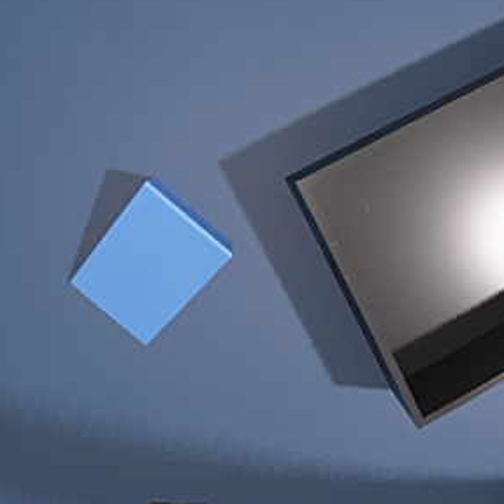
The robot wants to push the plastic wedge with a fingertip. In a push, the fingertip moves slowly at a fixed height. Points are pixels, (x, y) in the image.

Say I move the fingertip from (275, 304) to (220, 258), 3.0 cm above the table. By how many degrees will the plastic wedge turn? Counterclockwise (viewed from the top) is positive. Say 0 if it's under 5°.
8
